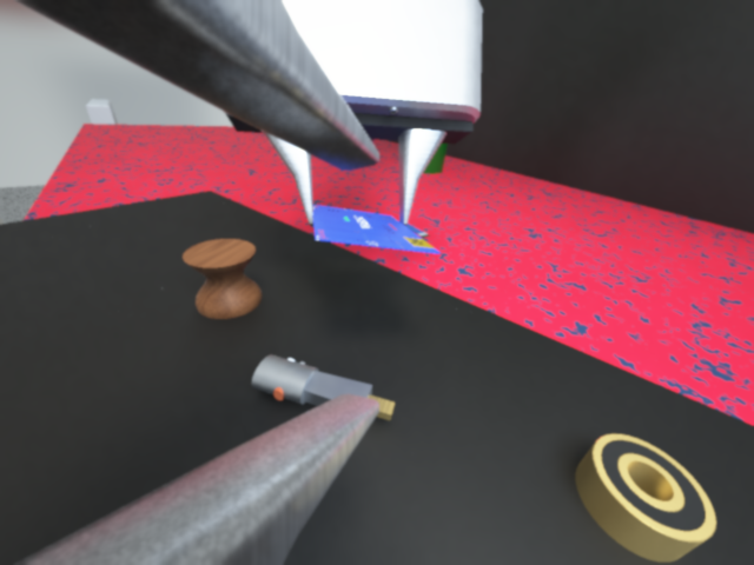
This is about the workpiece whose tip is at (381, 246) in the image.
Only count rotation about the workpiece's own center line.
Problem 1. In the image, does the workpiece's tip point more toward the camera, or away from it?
Toward
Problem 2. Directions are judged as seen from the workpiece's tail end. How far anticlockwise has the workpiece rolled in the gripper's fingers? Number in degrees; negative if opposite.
8
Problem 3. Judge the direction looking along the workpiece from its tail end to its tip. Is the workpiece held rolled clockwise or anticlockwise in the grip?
Anticlockwise
